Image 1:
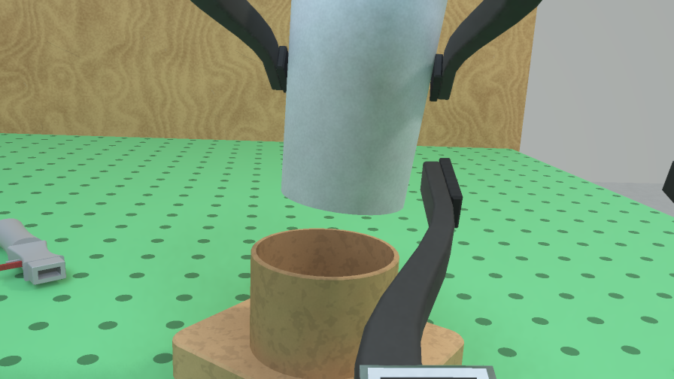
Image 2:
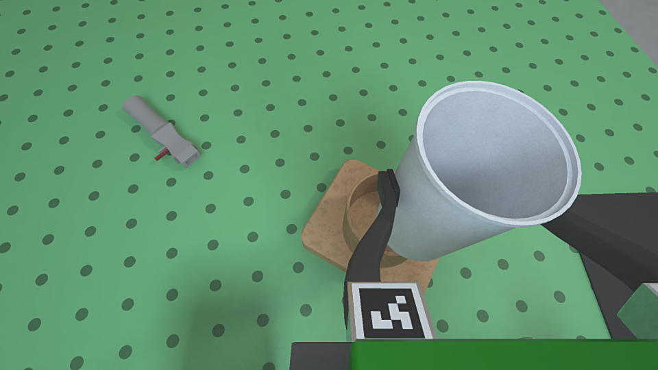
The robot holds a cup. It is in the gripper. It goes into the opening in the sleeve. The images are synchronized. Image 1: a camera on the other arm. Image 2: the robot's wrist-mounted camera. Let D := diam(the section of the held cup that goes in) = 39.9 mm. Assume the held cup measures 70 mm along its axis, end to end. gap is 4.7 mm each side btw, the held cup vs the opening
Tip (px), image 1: (342, 196)
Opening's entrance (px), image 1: (325, 250)
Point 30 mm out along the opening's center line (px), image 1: (329, 168)
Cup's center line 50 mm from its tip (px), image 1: (363, 37)
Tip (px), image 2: (416, 220)
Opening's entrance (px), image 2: (391, 210)
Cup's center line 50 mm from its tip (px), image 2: (466, 175)
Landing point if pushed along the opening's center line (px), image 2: (404, 234)
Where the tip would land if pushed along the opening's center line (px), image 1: (339, 266)
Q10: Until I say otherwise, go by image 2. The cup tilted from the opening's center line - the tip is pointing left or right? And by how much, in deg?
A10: Left, 4.4°
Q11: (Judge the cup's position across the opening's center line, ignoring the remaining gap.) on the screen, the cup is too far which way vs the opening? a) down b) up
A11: a
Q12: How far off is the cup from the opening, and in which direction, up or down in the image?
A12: 14.6 mm down
